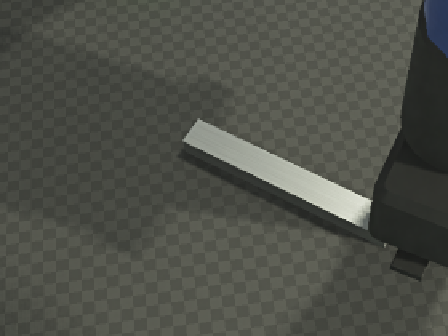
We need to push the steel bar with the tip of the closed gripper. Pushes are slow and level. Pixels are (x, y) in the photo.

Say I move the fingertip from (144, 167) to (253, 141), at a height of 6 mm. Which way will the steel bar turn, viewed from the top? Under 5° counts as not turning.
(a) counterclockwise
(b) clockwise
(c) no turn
b
